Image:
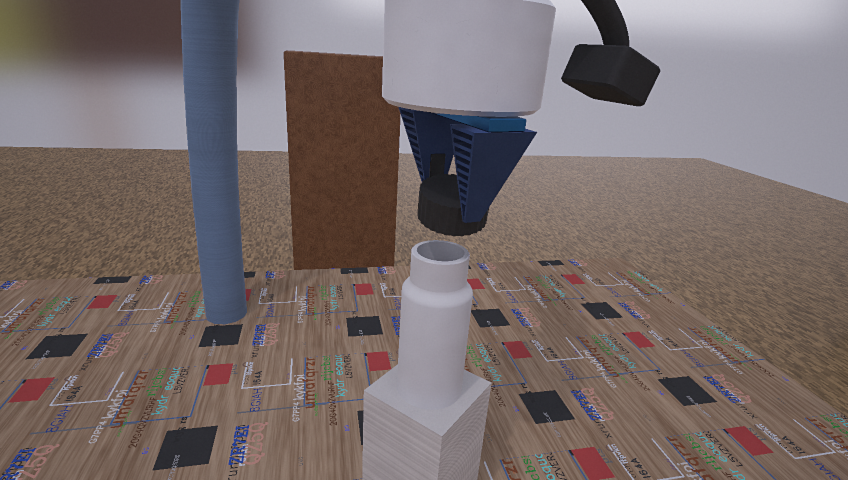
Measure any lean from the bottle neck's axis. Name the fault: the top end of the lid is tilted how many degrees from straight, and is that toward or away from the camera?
11 degrees toward the camera

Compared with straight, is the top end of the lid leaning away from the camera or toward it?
Toward

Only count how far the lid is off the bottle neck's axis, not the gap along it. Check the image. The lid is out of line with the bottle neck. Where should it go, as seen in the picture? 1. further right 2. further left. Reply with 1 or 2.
2

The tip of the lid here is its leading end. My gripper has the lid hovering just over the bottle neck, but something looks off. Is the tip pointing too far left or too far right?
Too far left.

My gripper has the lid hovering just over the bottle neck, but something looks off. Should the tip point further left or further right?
Further right.
